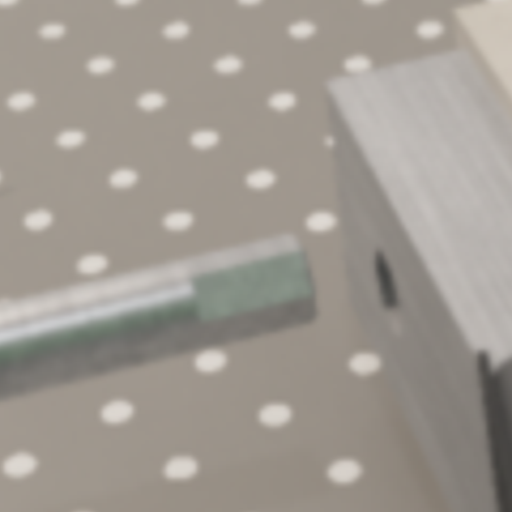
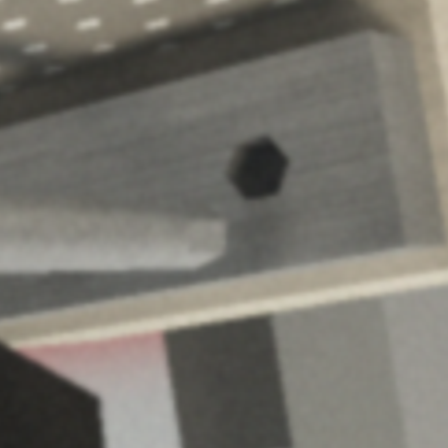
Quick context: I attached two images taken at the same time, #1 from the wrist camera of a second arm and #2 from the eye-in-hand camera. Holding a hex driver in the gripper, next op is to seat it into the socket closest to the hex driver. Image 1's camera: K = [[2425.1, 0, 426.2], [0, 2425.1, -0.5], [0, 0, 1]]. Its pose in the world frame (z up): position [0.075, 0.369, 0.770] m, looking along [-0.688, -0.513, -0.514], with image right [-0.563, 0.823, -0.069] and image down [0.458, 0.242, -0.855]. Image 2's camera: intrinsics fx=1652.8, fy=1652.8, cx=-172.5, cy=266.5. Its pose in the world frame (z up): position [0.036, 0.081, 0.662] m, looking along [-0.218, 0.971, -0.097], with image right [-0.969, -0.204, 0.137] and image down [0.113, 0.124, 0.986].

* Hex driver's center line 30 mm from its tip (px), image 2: (67, 233)
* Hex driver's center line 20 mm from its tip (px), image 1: (74, 334)
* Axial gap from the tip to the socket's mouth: 8.0 mm
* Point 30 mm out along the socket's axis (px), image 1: (54, 376)
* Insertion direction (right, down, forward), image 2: [0.64, -0.01, 0.77]
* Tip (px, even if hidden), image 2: (201, 234)
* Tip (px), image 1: (307, 276)
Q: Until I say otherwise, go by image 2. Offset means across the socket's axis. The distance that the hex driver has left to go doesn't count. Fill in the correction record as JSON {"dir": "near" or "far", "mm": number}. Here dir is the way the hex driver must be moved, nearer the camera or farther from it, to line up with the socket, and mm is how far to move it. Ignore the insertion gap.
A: {"dir": "near", "mm": 2.8}
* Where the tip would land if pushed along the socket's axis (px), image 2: (232, 234)
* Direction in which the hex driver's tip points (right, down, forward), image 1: [0.95, -0.21, 0.22]
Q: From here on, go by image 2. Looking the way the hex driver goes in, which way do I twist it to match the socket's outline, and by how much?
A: Clockwise, 14°
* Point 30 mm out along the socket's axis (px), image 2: (132, 159)
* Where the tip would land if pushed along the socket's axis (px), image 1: (397, 253)
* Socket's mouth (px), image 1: (388, 291)
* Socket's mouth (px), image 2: (257, 168)
